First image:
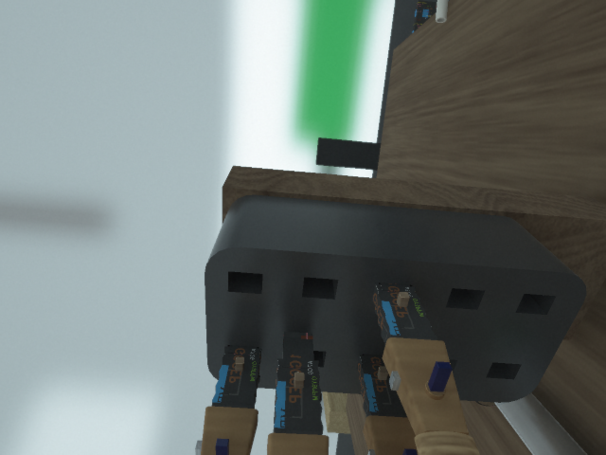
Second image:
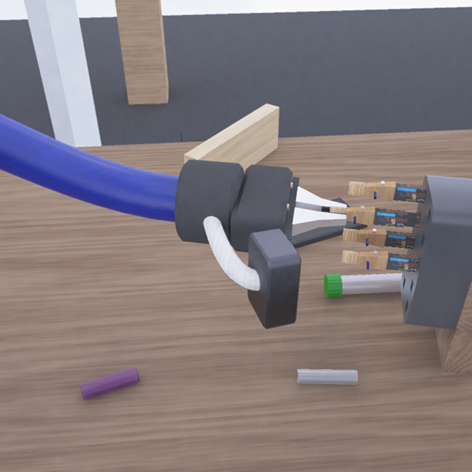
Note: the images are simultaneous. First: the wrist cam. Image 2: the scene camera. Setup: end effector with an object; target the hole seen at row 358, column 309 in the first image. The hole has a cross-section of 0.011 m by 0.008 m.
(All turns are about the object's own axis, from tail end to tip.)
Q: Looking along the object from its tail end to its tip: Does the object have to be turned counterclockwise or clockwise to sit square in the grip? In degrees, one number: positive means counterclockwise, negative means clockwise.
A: 0.0
